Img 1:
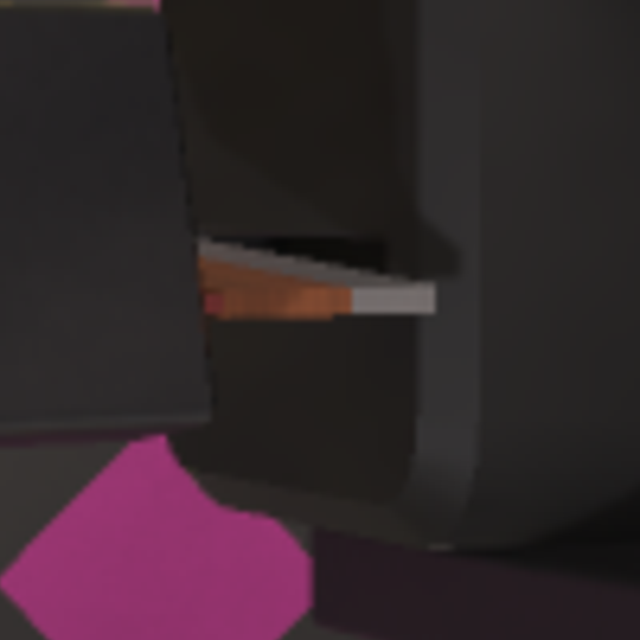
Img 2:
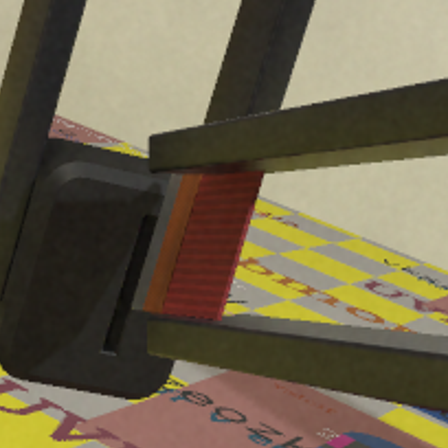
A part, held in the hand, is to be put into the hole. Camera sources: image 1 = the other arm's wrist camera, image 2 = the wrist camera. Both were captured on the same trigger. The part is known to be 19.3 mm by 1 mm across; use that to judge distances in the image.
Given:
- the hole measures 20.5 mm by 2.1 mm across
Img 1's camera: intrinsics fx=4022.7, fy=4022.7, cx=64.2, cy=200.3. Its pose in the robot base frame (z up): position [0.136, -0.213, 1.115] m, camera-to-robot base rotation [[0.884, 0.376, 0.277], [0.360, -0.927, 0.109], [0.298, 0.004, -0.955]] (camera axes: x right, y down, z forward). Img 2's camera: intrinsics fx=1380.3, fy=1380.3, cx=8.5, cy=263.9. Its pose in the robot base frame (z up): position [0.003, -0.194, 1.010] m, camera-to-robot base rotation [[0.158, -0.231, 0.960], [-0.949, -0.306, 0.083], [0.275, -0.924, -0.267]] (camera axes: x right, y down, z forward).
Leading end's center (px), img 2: (154, 241)
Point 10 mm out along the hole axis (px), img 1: (53, 264)
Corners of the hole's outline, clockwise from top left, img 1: (200, 235), (383, 239), (383, 294), (200, 284)
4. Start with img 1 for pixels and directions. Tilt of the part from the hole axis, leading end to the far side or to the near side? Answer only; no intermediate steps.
Far side
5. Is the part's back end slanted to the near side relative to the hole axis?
Yes
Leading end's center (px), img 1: (271, 265)
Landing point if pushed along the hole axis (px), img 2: (146, 233)
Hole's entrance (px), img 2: (130, 285)
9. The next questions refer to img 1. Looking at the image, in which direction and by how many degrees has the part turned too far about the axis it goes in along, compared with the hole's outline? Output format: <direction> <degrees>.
clockwise 7
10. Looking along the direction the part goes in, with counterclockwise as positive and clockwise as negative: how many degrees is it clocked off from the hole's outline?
-7°
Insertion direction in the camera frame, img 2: [-0.21, -0.32, 0.92]
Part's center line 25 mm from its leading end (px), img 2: (237, 241)
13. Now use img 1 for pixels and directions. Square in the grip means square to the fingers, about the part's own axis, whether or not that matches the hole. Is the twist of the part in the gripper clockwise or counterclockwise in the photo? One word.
clockwise
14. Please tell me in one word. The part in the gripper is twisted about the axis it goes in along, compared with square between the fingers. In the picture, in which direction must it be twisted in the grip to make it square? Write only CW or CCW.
CCW
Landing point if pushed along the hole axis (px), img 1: (358, 265)
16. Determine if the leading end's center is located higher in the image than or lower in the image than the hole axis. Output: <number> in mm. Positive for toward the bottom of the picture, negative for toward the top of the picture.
0.1
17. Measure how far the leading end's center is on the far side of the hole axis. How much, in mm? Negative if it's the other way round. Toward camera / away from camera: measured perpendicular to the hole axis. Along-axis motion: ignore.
-7.8
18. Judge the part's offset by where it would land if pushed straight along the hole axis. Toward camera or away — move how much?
7.8 mm away from the camera.
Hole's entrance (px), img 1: (286, 263)
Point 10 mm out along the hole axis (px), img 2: (152, 310)
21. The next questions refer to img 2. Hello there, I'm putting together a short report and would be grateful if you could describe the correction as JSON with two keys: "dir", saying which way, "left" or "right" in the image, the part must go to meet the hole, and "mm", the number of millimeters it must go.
{"dir": "left", "mm": 2.1}
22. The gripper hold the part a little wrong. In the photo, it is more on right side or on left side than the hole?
Right side
